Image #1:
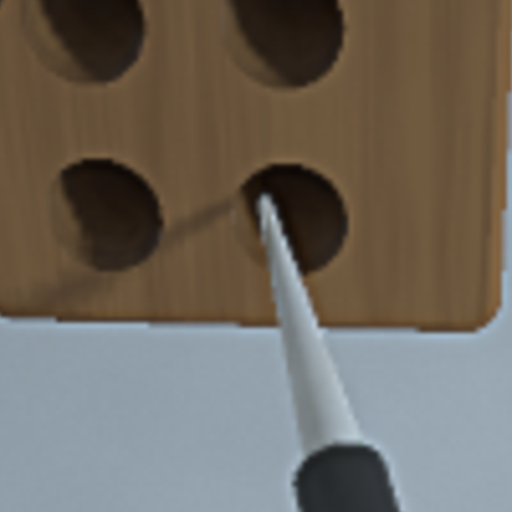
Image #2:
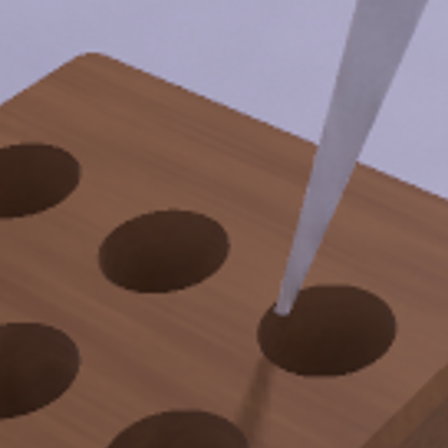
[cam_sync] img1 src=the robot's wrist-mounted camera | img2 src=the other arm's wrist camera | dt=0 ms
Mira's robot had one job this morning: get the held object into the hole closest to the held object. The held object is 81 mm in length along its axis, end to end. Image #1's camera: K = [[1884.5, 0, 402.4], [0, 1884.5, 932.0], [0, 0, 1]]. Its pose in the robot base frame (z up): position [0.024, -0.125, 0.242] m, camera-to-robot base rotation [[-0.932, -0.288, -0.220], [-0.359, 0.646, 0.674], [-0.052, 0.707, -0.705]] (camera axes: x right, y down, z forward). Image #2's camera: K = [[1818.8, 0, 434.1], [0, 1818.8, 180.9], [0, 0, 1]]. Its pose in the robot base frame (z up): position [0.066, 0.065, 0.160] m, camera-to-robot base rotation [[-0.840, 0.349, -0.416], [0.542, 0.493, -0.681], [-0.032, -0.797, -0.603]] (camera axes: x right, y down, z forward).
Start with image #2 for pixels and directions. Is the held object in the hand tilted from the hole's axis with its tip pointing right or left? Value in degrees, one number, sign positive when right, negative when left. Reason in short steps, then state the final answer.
Tip at [282, 310]
30 mm back along its center line: [389, 7]
If it were straight, that would be at [248, 5]
The difference has a component of 140.2 px right
At about 13.38 px/mm, that's 140.2 / 13.38 = 10.5 mm
Its tail end leans asin(10.5 / 30) = 20° that way, so its tip points left
Answer: -20
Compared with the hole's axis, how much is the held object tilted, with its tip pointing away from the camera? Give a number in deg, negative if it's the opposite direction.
-2
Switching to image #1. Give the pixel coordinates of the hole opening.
[289, 221]
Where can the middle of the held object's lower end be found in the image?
[264, 202]
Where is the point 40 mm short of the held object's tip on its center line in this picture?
[343, 491]
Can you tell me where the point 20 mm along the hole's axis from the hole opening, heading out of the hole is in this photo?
[269, 315]
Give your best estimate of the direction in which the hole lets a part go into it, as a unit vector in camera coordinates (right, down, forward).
[0.05, -0.71, 0.71]
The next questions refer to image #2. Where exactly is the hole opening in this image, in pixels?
[326, 329]
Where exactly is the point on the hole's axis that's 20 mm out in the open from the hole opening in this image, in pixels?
[309, 138]
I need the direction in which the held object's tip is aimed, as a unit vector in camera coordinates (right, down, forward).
[-0.31, 0.80, 0.51]
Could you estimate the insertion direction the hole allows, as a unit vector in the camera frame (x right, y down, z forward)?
[0.03, 0.80, 0.60]
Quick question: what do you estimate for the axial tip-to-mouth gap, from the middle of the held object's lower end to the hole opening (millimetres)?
2.3 mm
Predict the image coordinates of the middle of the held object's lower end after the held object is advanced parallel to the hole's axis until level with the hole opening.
[284, 331]
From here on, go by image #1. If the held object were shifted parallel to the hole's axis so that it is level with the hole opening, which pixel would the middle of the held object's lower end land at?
[266, 192]
